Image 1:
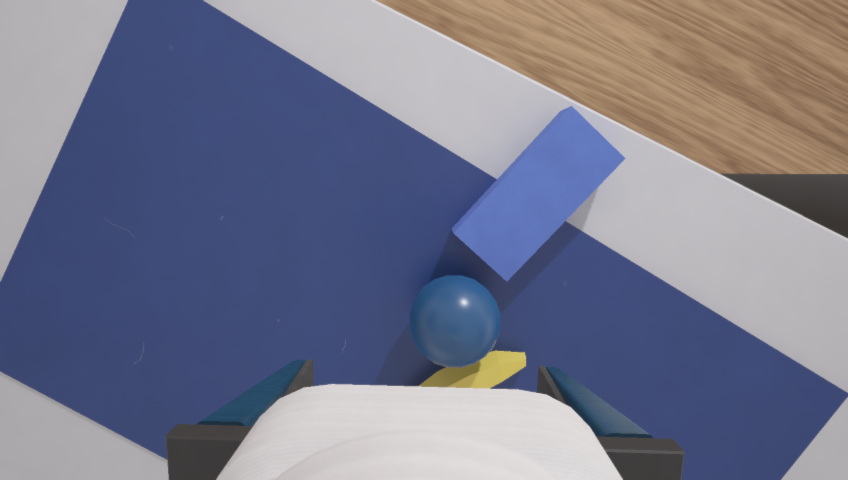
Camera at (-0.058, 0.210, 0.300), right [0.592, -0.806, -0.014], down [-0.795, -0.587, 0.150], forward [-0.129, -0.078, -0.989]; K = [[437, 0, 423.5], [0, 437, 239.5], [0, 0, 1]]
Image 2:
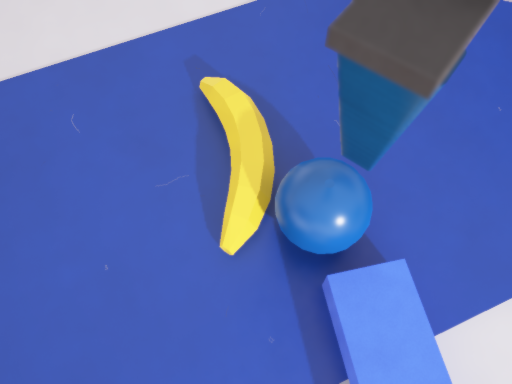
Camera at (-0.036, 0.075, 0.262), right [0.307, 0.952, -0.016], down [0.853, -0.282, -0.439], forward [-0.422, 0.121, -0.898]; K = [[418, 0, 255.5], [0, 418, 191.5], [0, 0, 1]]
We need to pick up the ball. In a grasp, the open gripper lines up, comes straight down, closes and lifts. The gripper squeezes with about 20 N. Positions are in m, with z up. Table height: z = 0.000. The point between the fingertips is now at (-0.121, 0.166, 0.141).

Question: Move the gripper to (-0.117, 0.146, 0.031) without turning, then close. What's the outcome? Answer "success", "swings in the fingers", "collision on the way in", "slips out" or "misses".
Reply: success

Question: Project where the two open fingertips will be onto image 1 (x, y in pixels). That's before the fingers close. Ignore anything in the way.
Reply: (388, 308) and (523, 311)

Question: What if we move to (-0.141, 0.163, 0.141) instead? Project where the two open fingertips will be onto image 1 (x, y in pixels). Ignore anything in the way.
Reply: (290, 416) and (510, 422)

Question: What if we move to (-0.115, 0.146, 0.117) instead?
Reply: (373, 361) and (567, 367)
